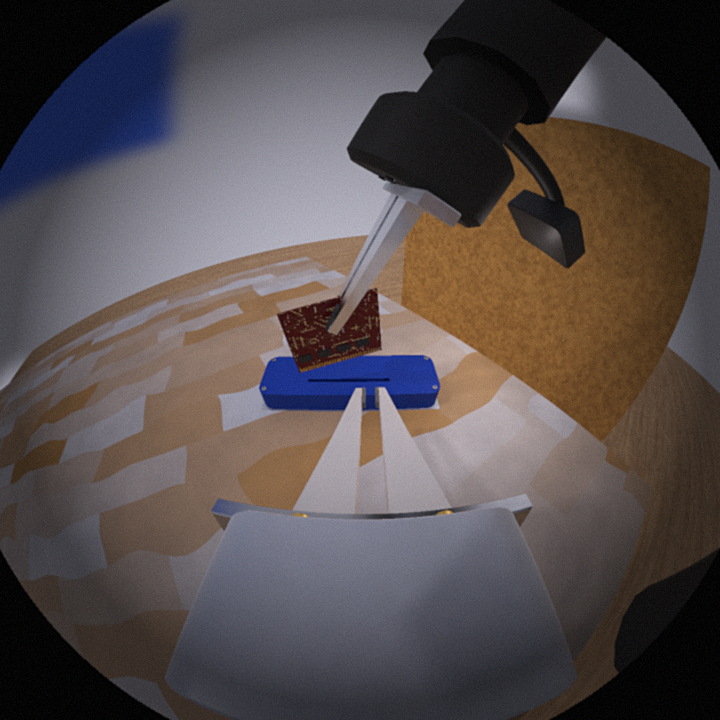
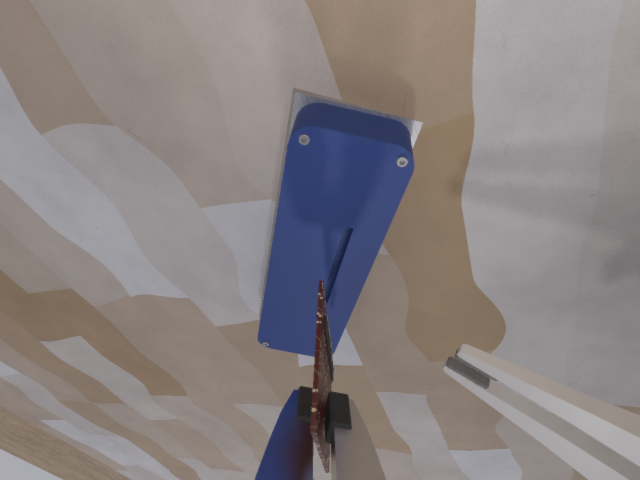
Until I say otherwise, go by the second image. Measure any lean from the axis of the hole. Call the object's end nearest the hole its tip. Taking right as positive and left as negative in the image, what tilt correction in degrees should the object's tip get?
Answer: 3°

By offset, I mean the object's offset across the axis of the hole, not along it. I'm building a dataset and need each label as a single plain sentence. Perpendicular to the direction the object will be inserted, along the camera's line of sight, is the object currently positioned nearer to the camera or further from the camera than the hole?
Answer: It is positioned further from the camera.

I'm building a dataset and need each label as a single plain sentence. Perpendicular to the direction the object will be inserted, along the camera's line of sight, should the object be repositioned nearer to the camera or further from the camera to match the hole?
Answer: It should be repositioned nearer to the camera.

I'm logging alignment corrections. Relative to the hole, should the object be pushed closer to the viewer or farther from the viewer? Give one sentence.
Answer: It should be pushed closer to the viewer.

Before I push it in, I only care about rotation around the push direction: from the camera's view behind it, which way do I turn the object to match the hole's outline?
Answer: Clockwise

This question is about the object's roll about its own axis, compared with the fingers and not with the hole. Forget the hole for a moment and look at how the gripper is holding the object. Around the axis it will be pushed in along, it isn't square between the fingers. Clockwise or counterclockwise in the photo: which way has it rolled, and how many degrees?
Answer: counterclockwise, 14 degrees

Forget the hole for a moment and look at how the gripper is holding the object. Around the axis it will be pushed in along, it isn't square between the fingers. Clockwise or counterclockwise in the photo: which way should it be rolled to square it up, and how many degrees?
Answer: clockwise, 14 degrees

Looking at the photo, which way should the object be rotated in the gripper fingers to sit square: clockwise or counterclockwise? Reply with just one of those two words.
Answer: clockwise

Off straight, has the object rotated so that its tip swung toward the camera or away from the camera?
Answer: Toward the camera

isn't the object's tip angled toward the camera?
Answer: yes

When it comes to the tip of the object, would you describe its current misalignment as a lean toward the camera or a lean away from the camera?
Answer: Toward
